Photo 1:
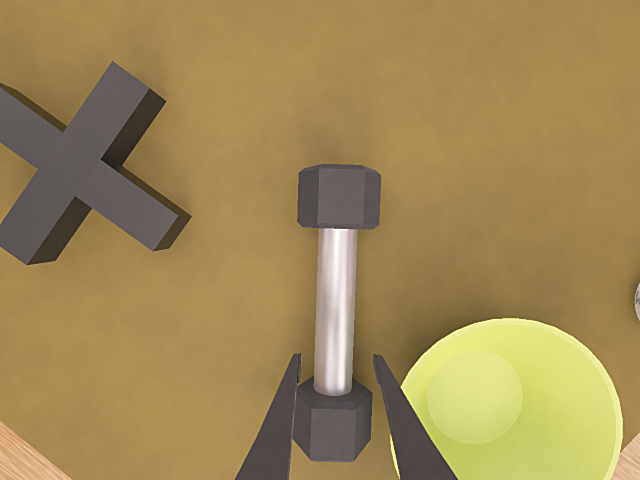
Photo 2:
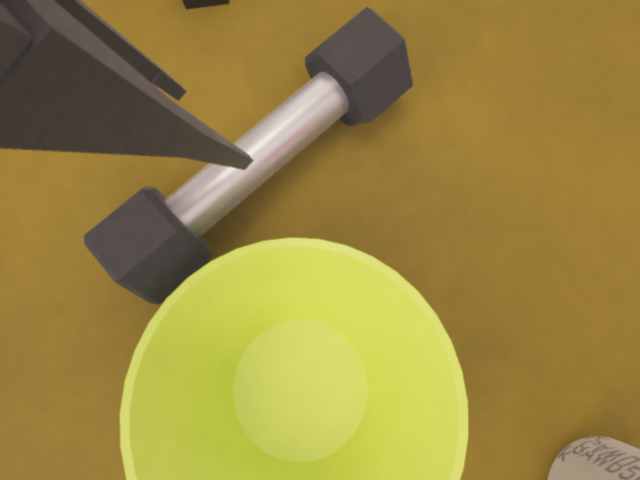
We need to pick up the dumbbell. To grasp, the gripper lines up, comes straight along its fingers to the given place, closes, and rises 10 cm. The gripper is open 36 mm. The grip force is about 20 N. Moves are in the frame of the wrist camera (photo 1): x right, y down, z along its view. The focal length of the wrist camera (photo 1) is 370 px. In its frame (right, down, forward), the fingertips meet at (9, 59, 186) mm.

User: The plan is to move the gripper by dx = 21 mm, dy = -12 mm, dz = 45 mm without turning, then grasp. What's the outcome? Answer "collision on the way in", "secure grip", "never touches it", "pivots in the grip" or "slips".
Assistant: collision on the way in

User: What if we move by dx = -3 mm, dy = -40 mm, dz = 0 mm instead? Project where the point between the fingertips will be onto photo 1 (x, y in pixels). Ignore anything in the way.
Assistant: (330, 277)

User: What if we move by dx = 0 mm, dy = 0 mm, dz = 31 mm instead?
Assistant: (334, 340)

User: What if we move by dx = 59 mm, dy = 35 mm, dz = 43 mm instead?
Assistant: (429, 391)

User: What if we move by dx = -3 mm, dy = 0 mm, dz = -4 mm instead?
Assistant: (332, 360)

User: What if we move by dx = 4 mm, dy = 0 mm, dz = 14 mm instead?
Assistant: (342, 349)

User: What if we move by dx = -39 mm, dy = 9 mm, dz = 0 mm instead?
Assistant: (259, 375)

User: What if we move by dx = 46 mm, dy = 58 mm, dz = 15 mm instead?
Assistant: (420, 455)
